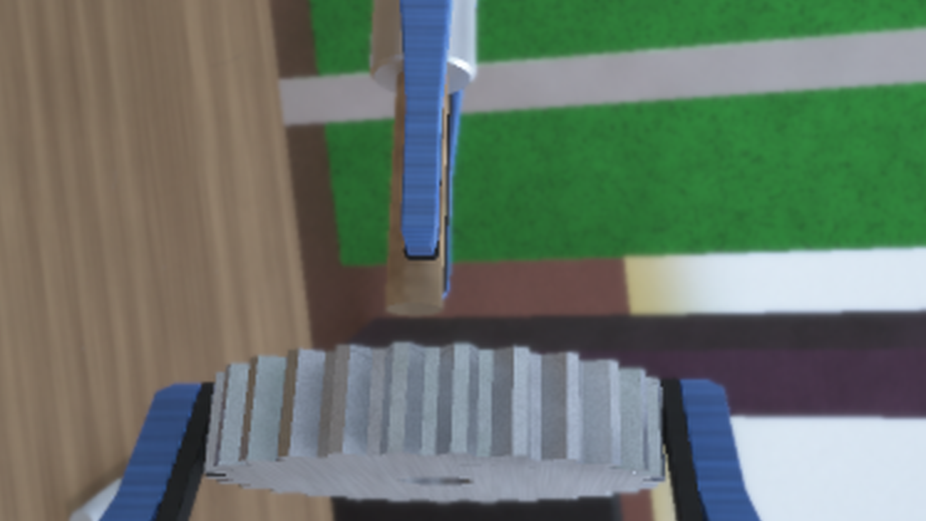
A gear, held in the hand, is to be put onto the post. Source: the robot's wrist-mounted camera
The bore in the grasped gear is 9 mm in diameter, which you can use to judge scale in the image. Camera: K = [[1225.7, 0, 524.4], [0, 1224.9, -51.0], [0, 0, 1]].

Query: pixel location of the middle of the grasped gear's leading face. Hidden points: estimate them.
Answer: (440, 387)

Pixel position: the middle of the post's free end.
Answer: (414, 309)

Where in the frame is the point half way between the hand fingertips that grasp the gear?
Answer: (441, 390)

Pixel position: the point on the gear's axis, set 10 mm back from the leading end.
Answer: (436, 475)

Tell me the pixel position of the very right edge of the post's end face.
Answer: (442, 309)

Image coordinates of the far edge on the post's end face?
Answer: (414, 315)

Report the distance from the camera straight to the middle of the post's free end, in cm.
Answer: 16.3 cm

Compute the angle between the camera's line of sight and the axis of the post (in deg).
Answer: 77.4 degrees

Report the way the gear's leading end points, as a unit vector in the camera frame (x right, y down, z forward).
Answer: [0.01, -0.87, 0.49]

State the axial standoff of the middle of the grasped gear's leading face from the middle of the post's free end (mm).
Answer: 9 mm

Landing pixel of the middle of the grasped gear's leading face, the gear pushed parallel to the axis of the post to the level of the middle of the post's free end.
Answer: (442, 311)

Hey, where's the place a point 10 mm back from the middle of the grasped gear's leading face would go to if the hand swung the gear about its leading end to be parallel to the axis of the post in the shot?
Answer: (438, 475)

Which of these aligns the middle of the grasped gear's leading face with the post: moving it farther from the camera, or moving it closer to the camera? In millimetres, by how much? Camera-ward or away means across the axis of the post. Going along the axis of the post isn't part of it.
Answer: closer, 1 mm

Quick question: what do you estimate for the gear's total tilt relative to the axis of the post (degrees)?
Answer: 0.9 degrees
